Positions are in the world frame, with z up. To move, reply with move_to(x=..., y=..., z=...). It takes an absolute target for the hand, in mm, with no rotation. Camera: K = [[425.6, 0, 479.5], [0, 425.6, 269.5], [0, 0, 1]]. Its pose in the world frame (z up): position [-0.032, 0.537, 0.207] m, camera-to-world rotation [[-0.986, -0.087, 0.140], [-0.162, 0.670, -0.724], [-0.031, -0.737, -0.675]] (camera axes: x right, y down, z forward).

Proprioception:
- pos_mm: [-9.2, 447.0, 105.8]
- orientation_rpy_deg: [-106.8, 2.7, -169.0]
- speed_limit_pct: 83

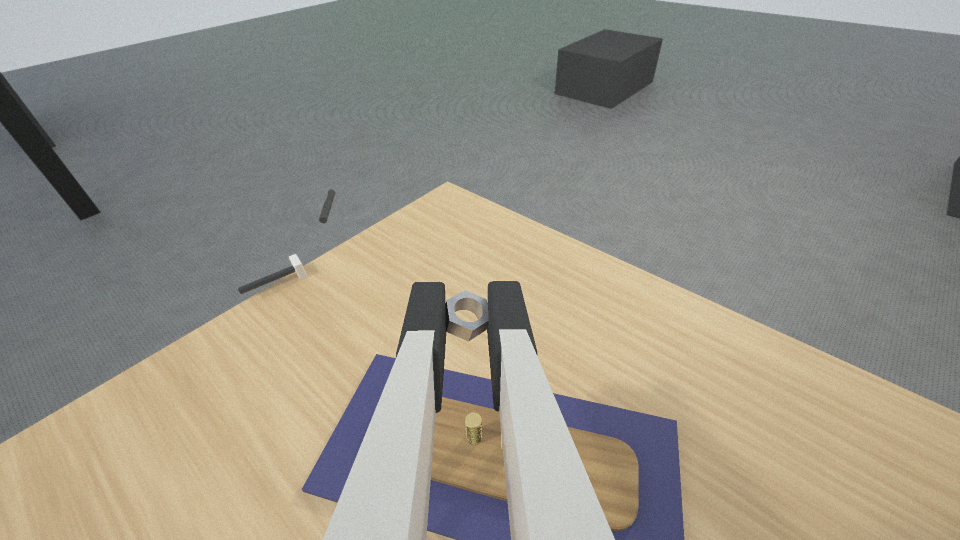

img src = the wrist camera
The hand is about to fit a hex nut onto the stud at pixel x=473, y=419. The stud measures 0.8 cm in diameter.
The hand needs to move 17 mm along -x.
move_to(x=-26.2, y=447.0, z=105.8)
